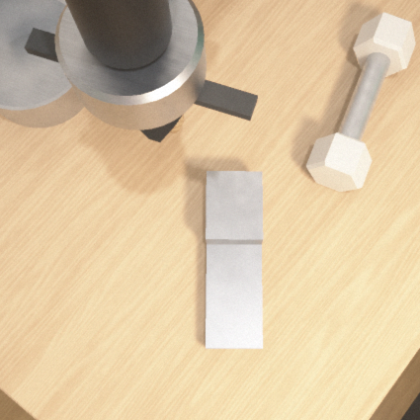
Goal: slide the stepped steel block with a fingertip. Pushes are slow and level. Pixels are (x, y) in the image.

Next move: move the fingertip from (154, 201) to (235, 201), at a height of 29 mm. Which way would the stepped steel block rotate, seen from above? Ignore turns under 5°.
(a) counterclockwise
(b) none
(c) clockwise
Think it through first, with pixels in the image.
In the image, it goes mostly right.
The center of mass is at (234, 245).
The push's line passes above the center of mass.
Pushing right, above the center of mass, turns it clockwise.
Answer: c
